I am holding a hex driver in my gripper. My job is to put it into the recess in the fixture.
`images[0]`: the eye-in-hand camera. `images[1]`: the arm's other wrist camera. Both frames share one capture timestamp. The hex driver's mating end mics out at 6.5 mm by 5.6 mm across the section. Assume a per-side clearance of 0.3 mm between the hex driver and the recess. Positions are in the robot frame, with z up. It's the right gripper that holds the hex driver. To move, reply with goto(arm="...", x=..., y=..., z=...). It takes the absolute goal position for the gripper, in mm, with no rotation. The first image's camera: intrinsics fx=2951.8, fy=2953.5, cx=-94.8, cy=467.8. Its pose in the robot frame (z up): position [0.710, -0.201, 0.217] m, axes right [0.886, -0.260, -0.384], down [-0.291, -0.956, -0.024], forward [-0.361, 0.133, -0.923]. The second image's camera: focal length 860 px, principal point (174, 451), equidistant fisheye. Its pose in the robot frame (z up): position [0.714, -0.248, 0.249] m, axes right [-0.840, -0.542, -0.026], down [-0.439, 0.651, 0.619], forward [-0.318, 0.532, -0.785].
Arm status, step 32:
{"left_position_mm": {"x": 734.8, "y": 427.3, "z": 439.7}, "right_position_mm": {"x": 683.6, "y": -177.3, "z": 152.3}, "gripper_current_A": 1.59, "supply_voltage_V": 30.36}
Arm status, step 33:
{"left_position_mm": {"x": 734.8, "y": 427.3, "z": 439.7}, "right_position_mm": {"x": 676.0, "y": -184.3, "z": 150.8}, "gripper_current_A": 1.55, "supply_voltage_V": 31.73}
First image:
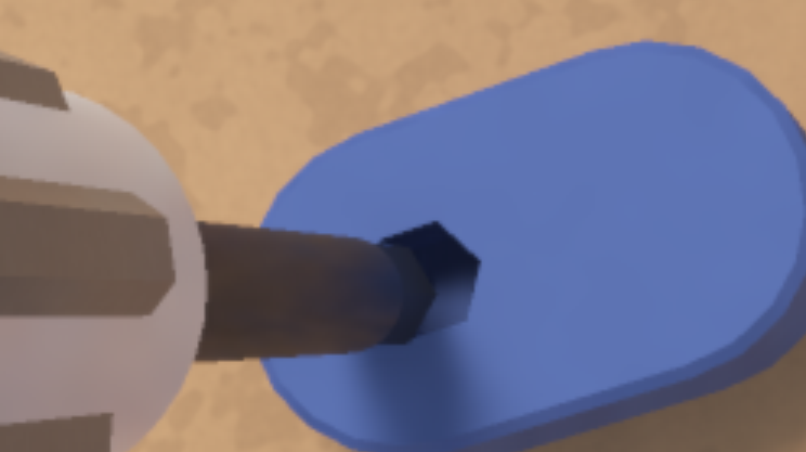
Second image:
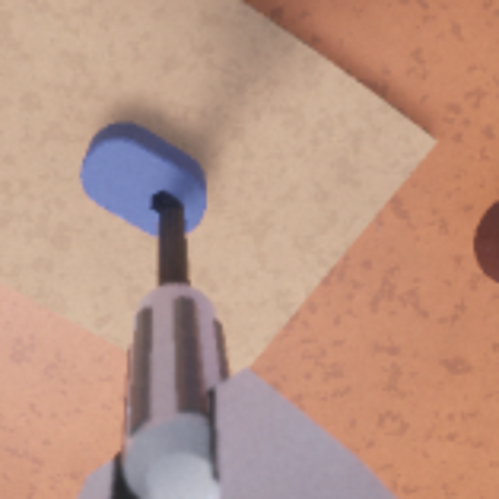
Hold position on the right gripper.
goto(arm="right", x=676.0, y=-184.3, z=150.8)

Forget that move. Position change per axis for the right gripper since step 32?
{"x": -7.6, "y": -7.0, "z": -1.5}

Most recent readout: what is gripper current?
1.55 A
